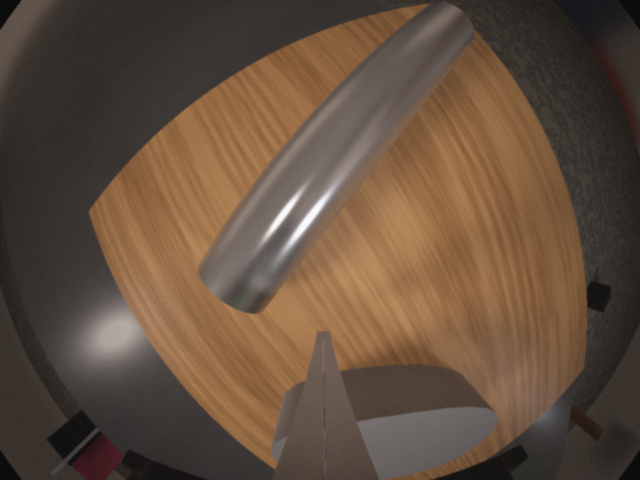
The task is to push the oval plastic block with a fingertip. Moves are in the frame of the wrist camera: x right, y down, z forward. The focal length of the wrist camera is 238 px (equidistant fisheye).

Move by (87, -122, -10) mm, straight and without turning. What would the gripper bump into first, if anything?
Nothing

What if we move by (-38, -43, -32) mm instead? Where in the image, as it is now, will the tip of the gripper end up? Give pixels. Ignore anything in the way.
(211, 244)

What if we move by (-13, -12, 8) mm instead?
(297, 305)

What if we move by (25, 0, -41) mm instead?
(401, 378)

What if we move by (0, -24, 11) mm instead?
(323, 281)

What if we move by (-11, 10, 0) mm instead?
(299, 354)

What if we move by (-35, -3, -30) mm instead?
(228, 354)

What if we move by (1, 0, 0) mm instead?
(325, 335)
